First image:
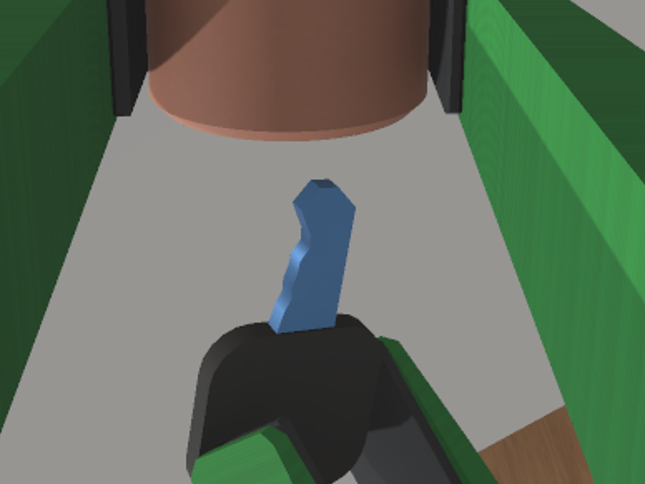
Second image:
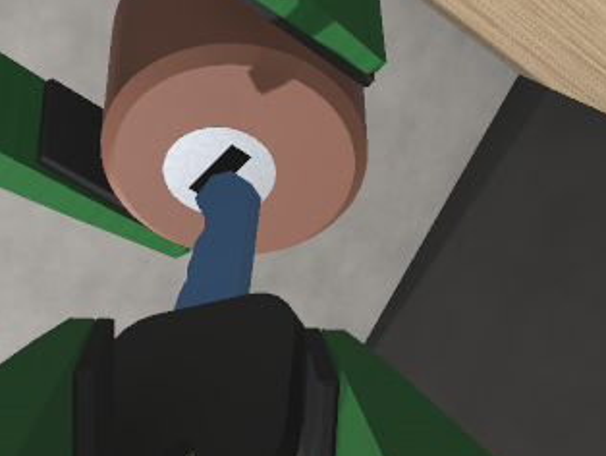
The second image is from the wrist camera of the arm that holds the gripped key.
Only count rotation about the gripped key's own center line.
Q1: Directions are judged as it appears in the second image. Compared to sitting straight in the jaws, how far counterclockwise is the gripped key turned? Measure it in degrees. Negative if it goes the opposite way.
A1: +29
